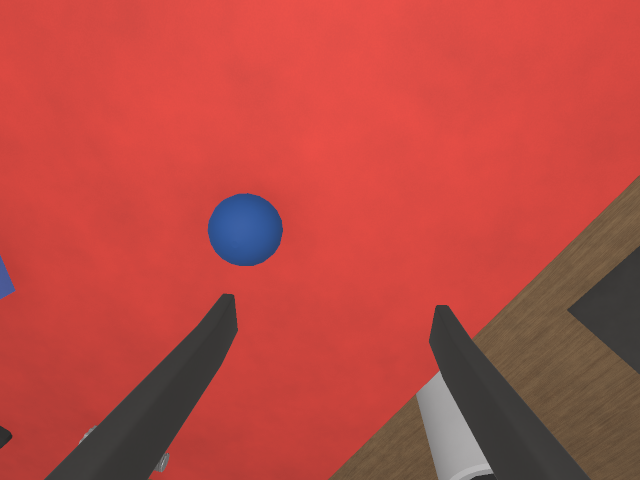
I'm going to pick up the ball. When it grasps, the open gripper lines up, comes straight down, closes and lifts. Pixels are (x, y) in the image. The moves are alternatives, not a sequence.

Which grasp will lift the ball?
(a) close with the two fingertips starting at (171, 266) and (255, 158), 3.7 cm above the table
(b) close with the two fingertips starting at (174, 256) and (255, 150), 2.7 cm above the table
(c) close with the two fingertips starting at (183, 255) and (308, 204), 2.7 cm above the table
(c)

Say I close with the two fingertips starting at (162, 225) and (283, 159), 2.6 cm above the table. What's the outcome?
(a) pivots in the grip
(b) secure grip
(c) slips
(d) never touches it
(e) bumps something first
c

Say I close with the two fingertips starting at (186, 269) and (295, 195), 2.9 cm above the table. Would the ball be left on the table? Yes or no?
No

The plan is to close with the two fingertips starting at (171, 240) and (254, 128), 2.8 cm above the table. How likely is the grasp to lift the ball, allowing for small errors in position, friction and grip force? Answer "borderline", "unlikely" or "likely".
unlikely
